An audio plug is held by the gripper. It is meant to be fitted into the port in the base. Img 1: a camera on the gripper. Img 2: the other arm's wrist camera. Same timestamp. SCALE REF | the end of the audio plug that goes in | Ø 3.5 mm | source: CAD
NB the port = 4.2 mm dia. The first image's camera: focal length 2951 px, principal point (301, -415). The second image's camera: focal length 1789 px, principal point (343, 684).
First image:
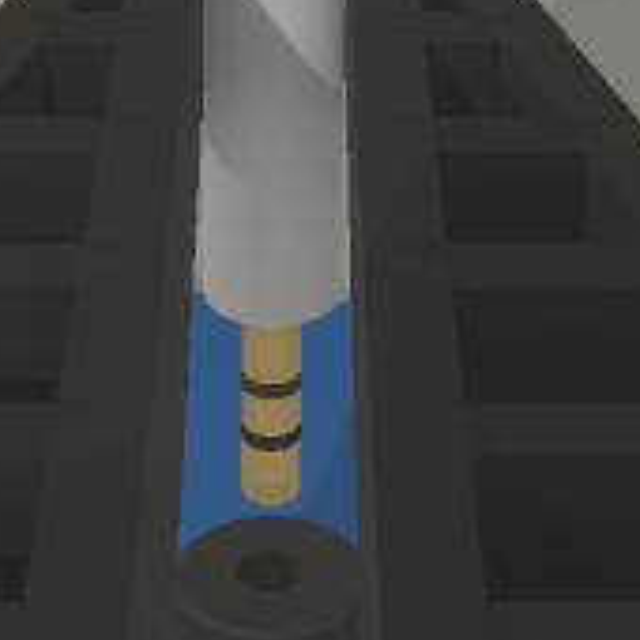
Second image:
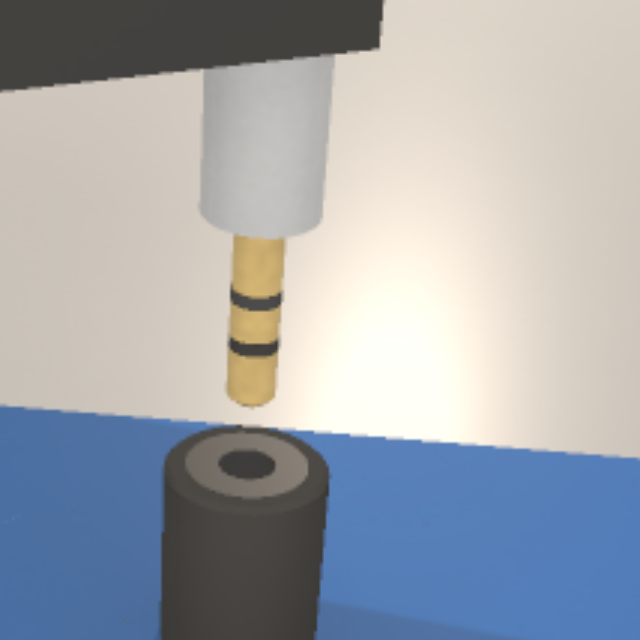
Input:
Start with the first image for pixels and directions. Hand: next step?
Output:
It's lined up and straight, so push it straight in.
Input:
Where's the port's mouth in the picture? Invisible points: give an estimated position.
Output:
(270, 571)
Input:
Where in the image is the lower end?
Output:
(270, 494)
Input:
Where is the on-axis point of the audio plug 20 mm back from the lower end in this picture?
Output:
(273, 199)
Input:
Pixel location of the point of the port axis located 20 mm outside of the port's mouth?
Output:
(270, 281)
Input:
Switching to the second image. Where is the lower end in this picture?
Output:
(250, 398)
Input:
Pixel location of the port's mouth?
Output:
(247, 464)
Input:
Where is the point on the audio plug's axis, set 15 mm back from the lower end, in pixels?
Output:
(261, 197)
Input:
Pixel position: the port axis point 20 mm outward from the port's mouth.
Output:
(261, 203)
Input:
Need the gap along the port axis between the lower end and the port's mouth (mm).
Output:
5.5
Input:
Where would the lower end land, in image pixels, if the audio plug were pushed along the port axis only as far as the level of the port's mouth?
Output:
(246, 465)
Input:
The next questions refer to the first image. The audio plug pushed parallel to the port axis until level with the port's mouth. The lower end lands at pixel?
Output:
(270, 571)
